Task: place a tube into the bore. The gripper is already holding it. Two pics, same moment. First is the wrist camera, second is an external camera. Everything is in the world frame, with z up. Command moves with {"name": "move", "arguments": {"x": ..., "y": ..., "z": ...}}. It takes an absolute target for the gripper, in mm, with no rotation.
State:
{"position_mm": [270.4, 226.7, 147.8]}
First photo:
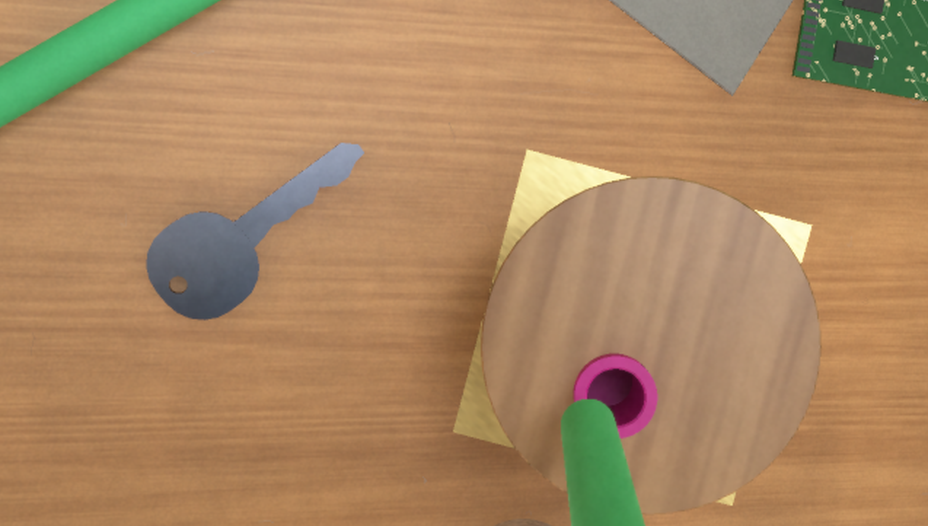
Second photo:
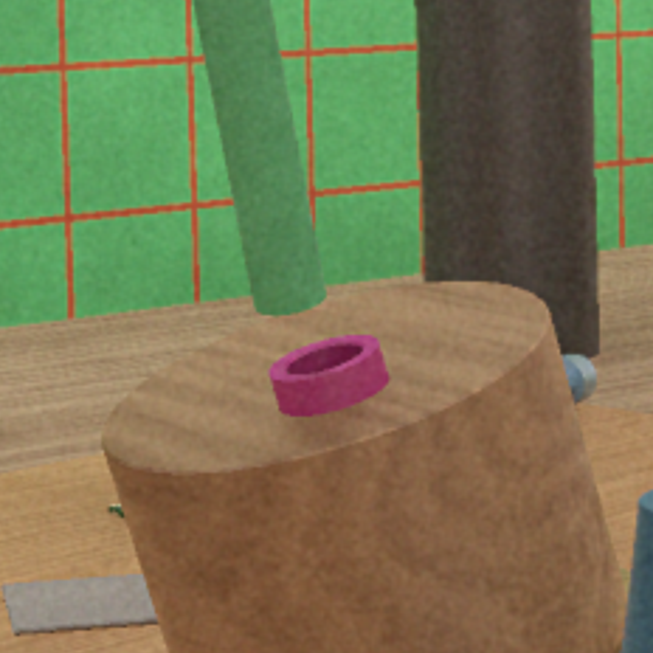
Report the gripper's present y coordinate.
226.7 mm
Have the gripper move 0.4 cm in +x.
{"name": "move", "arguments": {"x": 274.4, "y": 226.7, "z": 147.8}}
